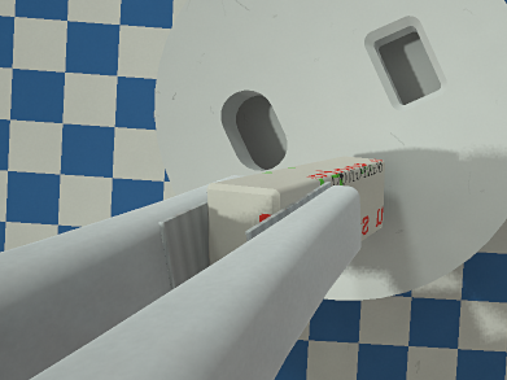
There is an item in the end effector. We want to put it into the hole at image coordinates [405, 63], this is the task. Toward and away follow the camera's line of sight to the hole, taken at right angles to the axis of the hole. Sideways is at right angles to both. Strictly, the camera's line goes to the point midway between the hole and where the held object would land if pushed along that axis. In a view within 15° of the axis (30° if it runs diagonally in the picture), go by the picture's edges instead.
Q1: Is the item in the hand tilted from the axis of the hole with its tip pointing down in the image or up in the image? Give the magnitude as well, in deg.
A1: Up, 9°

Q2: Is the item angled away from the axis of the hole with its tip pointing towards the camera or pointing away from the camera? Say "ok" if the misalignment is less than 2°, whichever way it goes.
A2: ok

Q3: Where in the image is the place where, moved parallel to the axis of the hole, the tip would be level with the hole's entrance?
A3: (366, 192)

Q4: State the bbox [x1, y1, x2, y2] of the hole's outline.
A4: [369, 21, 441, 105]

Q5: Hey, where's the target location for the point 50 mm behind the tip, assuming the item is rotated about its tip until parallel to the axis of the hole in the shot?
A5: (263, 199)

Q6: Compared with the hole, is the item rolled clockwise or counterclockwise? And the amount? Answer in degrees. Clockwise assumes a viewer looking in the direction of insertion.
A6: Clockwise, 29°

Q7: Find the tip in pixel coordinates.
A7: (363, 192)

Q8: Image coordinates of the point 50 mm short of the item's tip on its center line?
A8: (241, 243)

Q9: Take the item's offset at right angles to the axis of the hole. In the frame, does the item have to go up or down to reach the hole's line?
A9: It has to go up in the frame.

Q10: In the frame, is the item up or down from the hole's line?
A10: It's down from the line in the frame.

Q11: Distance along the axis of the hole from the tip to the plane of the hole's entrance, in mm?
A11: 2.8 mm

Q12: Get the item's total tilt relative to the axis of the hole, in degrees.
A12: 9°
